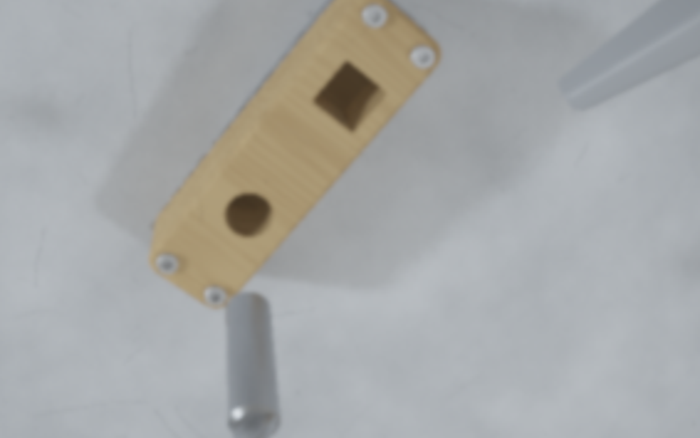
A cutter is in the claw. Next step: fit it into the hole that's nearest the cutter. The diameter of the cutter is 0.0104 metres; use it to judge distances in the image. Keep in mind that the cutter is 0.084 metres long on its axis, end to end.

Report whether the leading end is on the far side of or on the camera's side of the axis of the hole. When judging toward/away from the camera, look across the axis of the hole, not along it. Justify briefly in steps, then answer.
Leading end at (248, 307), hole at (248, 215)
Gap along the axis ≈ 43.8 mm
Pushed straight in, it lands at (244, 229)
Its miss has a component of 13.8 px away from the camera
Scale that way ≈ 3.35 px/mm
Offset = 13.8 / 3.35 = 4.1 mm
So: Far side
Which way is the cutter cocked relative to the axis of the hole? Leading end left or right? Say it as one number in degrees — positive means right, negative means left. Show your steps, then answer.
Leading end at (248, 307)
30 mm back along its center line: (253, 398)
If it were straight, that would be at (251, 381)
The difference has a component of 1.2 px right
At about 5.05 px/mm, that's 1.2 / 5.05 = 0.2 mm
Its tail end leans asin(0.2 / 30) = 0° that way
So: 0
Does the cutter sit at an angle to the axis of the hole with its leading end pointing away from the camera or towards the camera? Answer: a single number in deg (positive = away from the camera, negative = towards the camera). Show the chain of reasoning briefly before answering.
If it were straight, the cutter would be seen about 29° from end-on
It's seen about 38° from end-on
Its tail end leans 38 - 29 = 9° away from the camera, so its leading end points towards the camera
So: -9
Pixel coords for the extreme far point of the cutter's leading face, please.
(248, 321)
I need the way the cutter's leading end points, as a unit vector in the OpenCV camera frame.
[-0.04, -0.59, 0.80]
